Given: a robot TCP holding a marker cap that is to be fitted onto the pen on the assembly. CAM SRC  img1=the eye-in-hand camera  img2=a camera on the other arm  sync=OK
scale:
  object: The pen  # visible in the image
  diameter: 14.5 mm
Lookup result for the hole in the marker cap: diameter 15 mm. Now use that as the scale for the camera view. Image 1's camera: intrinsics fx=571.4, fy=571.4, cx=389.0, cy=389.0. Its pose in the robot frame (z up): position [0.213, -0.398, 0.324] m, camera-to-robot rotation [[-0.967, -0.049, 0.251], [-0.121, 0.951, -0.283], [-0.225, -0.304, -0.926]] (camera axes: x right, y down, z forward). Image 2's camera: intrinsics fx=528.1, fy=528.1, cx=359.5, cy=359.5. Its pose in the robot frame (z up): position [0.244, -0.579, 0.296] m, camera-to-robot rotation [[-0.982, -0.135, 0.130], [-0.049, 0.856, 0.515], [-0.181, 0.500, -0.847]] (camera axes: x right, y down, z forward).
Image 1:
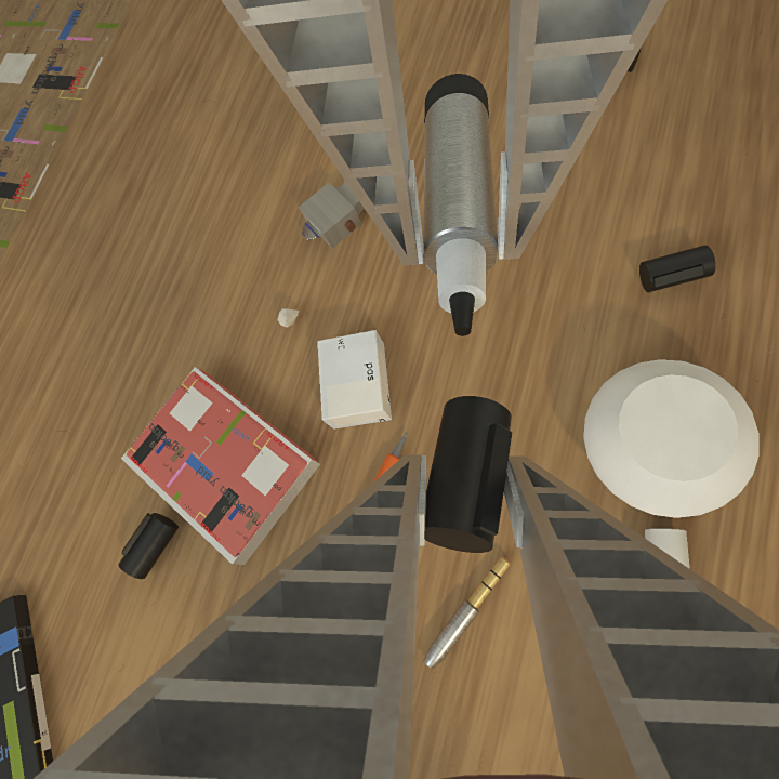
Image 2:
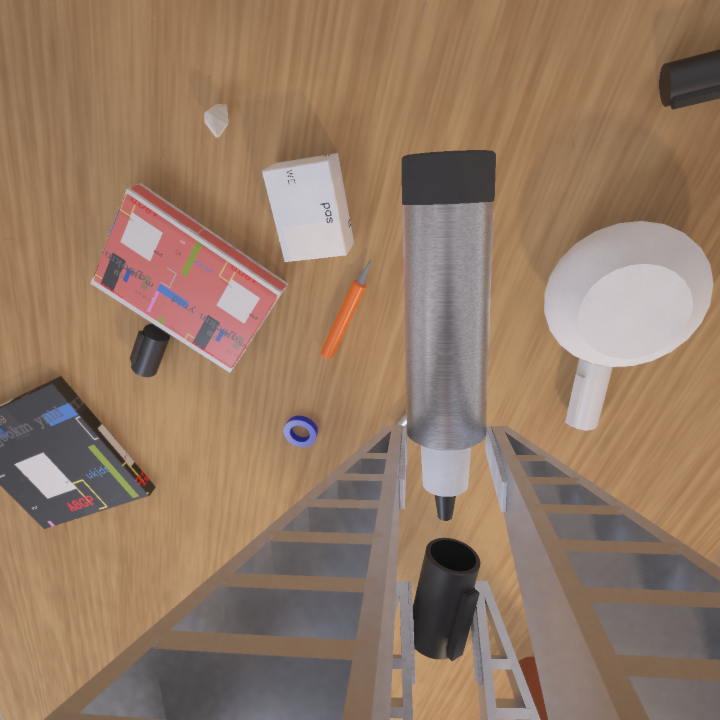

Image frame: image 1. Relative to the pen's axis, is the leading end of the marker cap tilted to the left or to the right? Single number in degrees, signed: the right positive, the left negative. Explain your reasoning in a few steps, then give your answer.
Leading end at [477, 412]
30 mm back along its center line: [458, 521]
If it were straight, that would be at [482, 523]
The difference has a component of 24.0 px to the left
At about 4.22 px/mm, that's 24.0 / 4.22 = 5.7 mm
Its rear end leans asin(5.7 / 30) = 11° that way, so its leading end points to the right
So: 11
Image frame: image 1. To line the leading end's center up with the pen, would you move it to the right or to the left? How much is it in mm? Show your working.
Leading end at [477, 412], pen at [462, 331]
Gap along the axis ≈ 20.2 mm
Pushed straight on, it lands at [474, 349]
Its miss has a component of 11.3 px to the right
Scale that way ≈ 3.66 px/mm
Offset = 11.3 / 3.66 = 3.1 mm
So: 3.1 mm left
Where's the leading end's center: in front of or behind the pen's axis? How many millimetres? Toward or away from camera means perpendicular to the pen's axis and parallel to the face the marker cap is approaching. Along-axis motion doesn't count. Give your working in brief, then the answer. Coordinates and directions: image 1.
Image 1: leading end at [477, 412], pen at [462, 331]
Image 2: leading end at [453, 555], pen at [445, 516]
Let g be the gap along the axis, d the offset away from image 1's camera, and s the offset to the right in image 1
s ≈ 3.1 mm
In image 1 it looks 21.5 mm out along the axis: 0.81 g + 0.59 d - 0.01 s = 21.5
In image 2 it looks 11.8 mm out along the axis: 0.83 g - 0.56 d - 0.02 s = 11.8
Solving: g = 20.2 mm, d = 8.8 mm
So: 8.8 mm behind
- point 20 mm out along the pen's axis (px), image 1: [464, 395]
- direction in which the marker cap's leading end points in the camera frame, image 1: [0.23, -0.85, 0.47]
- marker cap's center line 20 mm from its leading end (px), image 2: [441, 603]
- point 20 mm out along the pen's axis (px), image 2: [444, 572]
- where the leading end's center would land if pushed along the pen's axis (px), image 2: [453, 500]
